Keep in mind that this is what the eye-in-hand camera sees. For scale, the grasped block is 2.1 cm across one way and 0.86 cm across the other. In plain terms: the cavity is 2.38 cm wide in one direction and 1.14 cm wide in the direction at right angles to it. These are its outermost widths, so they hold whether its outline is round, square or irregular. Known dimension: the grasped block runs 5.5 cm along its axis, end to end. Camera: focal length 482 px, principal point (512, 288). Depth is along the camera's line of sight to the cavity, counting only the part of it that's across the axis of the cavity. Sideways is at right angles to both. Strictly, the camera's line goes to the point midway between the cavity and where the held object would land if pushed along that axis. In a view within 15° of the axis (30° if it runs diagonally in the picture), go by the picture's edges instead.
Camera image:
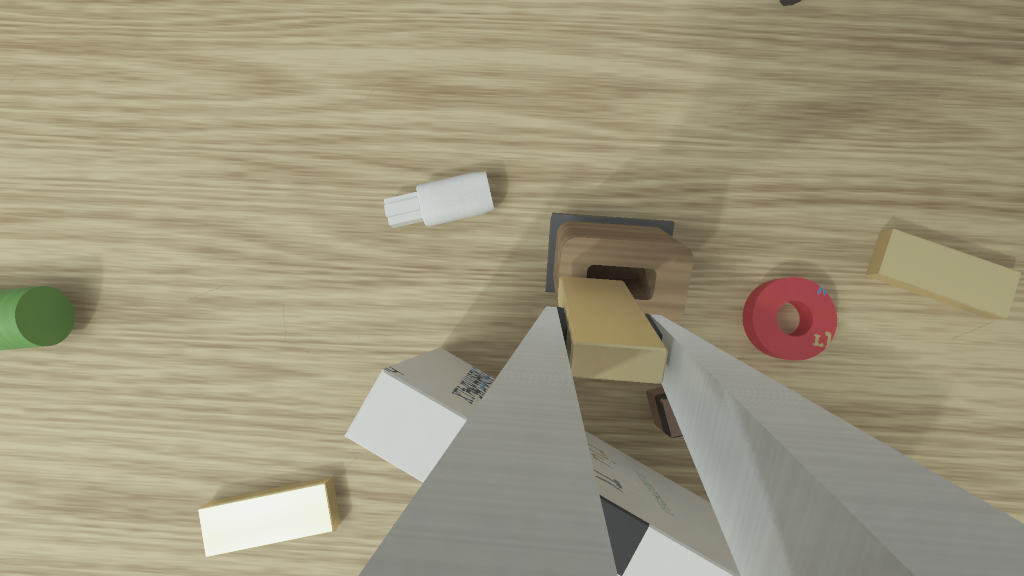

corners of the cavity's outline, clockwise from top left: (587, 264), (657, 269), (652, 300), (584, 295)
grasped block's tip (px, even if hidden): (590, 290)
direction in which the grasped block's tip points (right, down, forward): [0.05, -0.29, 0.96]
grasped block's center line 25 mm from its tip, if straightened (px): (600, 316)
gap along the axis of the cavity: 9.2 mm

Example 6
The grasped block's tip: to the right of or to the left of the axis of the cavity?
left

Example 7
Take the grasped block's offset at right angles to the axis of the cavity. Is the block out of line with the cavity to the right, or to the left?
left
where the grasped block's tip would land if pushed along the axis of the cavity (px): (587, 282)
